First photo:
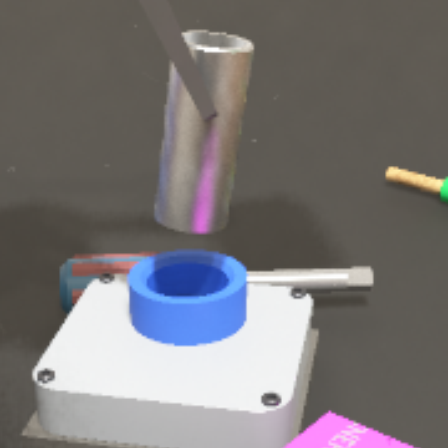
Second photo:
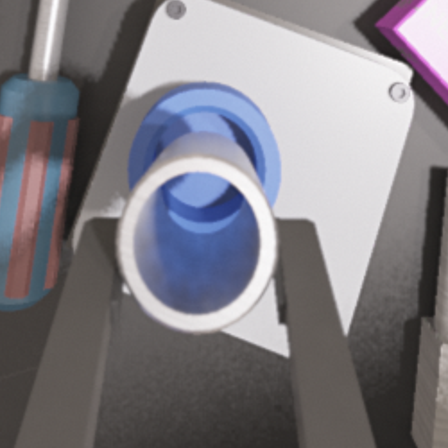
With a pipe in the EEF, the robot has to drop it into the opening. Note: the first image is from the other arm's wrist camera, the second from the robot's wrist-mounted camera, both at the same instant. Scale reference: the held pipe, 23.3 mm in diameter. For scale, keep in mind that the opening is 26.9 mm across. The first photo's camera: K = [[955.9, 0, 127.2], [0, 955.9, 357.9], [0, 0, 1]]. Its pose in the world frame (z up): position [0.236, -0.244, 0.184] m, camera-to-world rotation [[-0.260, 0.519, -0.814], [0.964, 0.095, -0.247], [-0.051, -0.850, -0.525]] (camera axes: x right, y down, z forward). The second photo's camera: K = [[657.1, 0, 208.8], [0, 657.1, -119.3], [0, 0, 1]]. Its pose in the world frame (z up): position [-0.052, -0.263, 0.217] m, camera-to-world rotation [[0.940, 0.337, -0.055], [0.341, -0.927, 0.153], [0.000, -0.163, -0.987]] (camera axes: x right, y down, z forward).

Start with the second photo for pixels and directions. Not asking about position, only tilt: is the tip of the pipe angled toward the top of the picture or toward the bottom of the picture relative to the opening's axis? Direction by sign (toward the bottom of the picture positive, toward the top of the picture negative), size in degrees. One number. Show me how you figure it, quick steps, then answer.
Tip at [203, 186]
50 mm back along its center line: [198, 234]
If it were straight, that would be at [200, 287]
The difference has a component of 51.5 px toward the top of the picture
At about 7.27 px/mm, that's 51.5 / 7.27 = 7.1 mm
Its back end leans asin(7.1 / 50) = 8° that way, so its tip points toward the bottom of the picture
Final answer: 8
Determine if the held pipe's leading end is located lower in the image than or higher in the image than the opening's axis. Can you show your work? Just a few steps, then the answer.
Tip at [203, 186], opening at [204, 169]
Gap along the axis ≈ 19.9 mm
Pushed straight in, it lands at [204, 163]
Its miss has a component of 5.8 px toward the top of the picture
Scale that way ≈ 4.19 px/mm
Offset = 5.8 / 4.19 = 1.4 mm
Final answer: higher
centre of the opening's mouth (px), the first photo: [187, 275]
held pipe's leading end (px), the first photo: [190, 218]
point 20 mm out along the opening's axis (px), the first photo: [186, 218]
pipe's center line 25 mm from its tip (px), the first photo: [200, 141]
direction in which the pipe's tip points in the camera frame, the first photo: [-0.09, 0.86, 0.51]
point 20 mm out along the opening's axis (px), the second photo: [204, 193]
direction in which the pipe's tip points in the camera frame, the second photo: [0.01, 0.30, 0.95]
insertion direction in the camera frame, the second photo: [0.00, 0.16, 0.99]
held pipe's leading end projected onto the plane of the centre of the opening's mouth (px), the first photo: [191, 274]
